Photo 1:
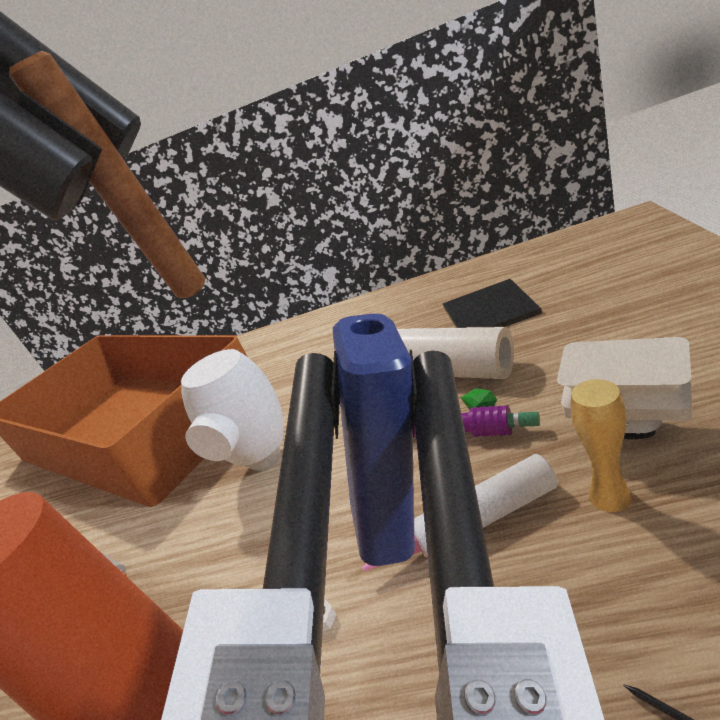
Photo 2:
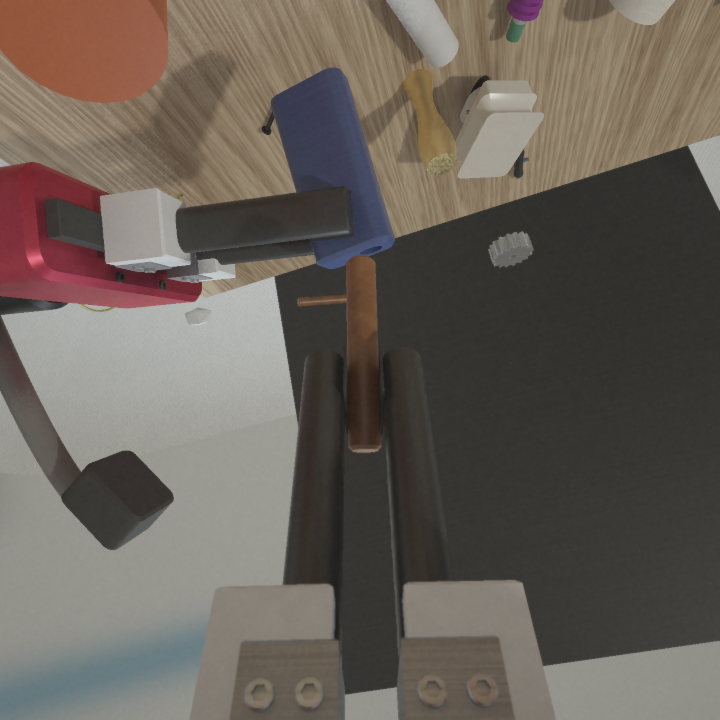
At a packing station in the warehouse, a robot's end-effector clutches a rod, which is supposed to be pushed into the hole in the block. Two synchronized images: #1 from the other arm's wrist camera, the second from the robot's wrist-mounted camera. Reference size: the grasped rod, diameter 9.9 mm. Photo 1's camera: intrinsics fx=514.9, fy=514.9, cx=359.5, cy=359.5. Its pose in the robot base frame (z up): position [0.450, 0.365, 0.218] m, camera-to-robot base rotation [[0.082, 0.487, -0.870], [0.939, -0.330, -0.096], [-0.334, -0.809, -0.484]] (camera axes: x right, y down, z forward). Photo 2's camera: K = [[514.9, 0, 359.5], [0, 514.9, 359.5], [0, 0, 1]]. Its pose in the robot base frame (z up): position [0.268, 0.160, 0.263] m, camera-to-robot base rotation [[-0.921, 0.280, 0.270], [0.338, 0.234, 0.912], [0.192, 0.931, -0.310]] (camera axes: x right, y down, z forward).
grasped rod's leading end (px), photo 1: [192, 289]
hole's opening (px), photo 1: [367, 326]
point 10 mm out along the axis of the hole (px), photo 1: [365, 295]
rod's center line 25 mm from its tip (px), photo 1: [138, 215]
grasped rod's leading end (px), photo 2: [360, 261]
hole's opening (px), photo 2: [371, 250]
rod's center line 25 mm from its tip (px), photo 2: [362, 330]
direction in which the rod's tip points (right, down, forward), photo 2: [-0.02, -0.95, 0.31]
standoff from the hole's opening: 14.7 mm
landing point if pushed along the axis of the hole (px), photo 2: [348, 219]
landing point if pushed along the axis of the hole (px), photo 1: [203, 334]

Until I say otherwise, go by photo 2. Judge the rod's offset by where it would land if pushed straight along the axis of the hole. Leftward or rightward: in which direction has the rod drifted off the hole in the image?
Leftward

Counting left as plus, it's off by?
4.9 mm

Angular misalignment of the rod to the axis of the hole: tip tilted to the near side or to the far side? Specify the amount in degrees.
17° to the far side

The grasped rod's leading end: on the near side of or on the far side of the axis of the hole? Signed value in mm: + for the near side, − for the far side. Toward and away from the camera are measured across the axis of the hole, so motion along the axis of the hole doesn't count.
50.1

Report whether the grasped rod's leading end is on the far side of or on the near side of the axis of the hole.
near side

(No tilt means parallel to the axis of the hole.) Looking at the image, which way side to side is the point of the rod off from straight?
Right

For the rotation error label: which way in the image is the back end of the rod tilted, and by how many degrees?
Left, 13°

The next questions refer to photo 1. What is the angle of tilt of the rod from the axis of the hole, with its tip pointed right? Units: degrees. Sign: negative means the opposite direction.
20

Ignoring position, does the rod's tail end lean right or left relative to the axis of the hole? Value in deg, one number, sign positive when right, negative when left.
-20
